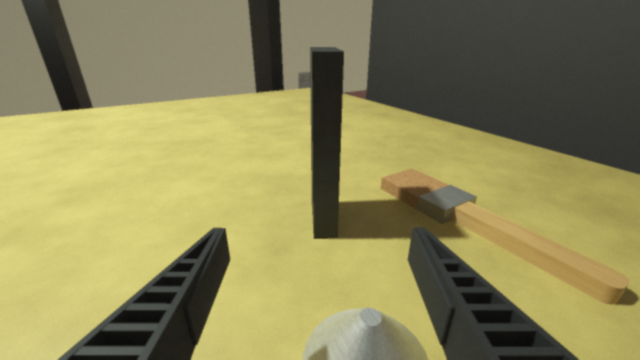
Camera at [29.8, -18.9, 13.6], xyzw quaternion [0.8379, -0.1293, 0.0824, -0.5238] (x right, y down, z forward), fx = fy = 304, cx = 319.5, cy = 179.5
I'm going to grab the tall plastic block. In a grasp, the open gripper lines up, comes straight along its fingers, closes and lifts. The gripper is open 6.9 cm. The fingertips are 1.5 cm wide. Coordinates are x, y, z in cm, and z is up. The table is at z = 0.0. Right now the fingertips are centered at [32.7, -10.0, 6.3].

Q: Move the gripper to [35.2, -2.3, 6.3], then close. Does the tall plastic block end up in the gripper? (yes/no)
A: no

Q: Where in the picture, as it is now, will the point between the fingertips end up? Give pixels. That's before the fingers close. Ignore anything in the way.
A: [321, 161]

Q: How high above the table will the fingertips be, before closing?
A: 6.3 cm

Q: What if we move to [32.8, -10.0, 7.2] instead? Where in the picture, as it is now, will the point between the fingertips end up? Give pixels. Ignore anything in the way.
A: [323, 224]

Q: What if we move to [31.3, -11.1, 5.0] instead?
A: [290, 299]
